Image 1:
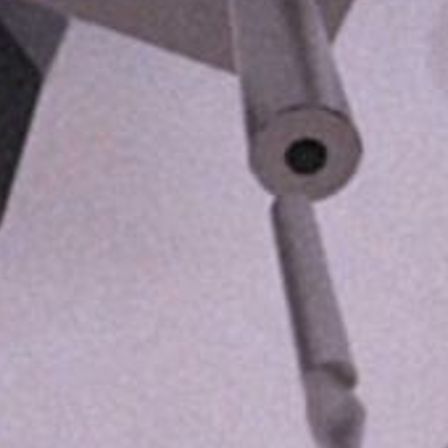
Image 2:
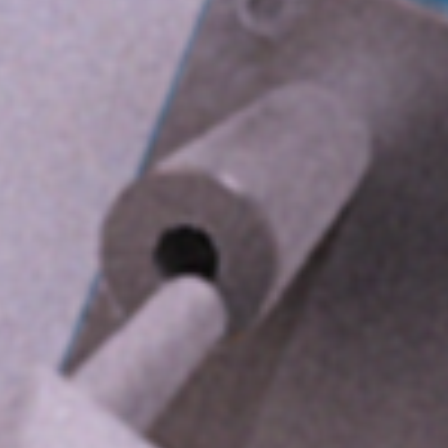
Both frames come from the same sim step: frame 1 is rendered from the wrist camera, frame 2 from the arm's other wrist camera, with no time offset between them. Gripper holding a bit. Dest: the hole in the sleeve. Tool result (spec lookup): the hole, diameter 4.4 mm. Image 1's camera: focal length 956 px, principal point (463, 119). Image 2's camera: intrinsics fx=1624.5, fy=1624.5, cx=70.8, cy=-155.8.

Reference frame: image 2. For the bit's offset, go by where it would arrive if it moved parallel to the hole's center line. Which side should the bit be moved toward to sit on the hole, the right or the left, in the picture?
left
